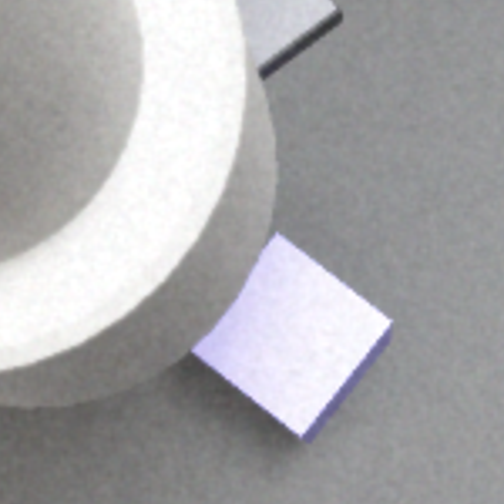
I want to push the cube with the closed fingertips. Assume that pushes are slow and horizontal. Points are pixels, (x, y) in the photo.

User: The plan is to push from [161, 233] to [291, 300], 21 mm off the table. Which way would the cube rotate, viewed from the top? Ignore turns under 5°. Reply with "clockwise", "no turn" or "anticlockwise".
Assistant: clockwise
